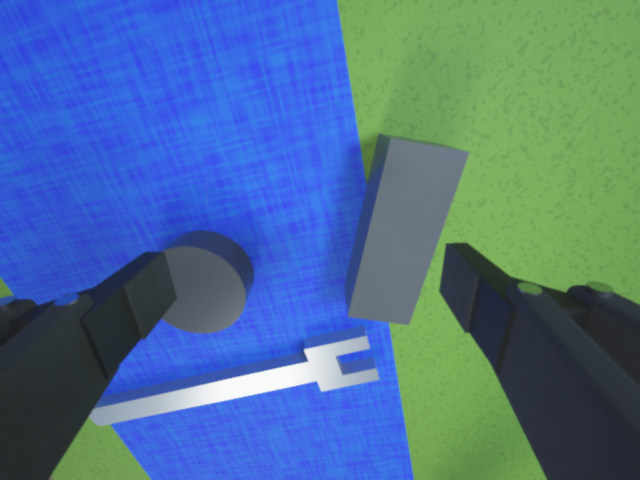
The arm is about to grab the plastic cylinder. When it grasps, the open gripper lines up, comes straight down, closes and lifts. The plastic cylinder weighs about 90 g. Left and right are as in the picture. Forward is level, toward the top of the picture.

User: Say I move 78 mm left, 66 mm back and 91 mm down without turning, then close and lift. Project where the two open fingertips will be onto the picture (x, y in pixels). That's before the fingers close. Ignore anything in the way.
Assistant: (140, 290) and (268, 287)

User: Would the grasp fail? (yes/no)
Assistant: no

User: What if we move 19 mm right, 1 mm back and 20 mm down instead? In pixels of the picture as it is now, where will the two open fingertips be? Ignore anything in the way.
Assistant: (241, 252) and (471, 246)
